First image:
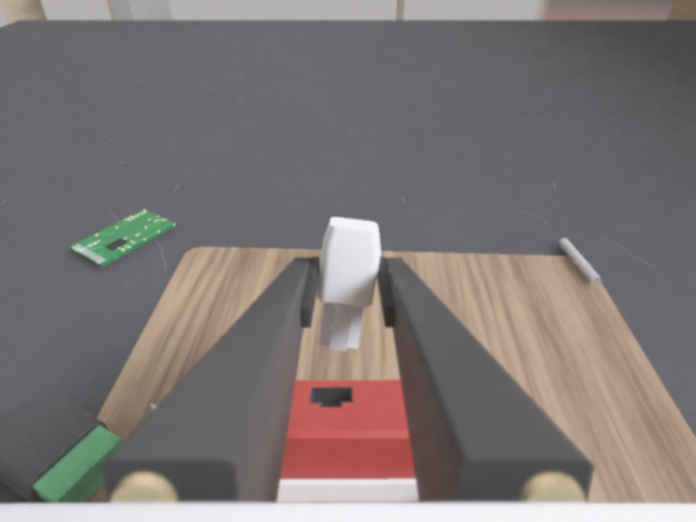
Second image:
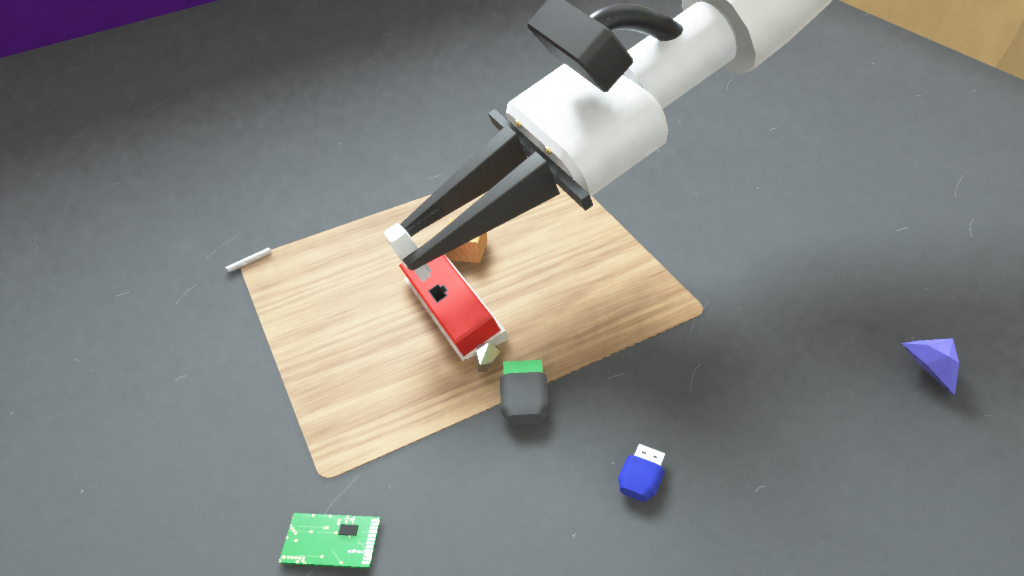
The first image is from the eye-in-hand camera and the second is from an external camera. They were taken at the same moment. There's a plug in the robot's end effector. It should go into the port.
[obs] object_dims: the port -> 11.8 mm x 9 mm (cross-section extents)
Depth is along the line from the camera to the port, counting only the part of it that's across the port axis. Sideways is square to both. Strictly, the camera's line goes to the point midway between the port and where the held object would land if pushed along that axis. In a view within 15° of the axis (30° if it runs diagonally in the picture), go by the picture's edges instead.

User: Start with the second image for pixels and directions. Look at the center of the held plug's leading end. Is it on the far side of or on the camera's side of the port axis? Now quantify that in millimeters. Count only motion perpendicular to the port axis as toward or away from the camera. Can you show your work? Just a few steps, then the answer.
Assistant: The second image: tip at [423, 274], port at [437, 293]
The first image: tip at [338, 342], port at [331, 394]
Let g be the gap along the axis, d the offset away from the second image's camera, and s the offset to the right in the second image
s ≈ -0.9 mm
In the second image it looks 14.1 mm out along the axis: 0.68 g + 0.73 d = 14.1
In the first image it looks 2.3 mm across the axis (right is positive): 1.0 d - 0.07 s = 2.3
Solving: g = 18.3 mm, d = 2.2 mm
Answer: far side, 2.2 mm

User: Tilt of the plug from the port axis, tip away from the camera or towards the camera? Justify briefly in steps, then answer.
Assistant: Tip at [423, 274]
30 mm back along its center line: [400, 241]
If it were straight, that would be at [403, 244]
The difference has a component of 4.3 px away from the camera
At about 1.17 px/mm, that's 4.3 / 1.17 = 3.7 mm
Its rear end leans asin(3.7 / 30) = 7° that way, so its tip points towards the camera
Answer: towards

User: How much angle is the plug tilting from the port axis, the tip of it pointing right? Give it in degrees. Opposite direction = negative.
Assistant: 1

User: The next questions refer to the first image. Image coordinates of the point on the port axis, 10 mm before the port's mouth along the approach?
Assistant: [331, 367]

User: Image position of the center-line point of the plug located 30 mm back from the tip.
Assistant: [350, 248]

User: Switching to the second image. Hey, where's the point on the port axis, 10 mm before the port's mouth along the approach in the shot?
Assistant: [431, 283]

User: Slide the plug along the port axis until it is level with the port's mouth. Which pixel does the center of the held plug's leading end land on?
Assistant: [434, 291]

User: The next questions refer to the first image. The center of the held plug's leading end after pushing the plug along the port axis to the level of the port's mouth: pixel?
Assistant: [338, 393]
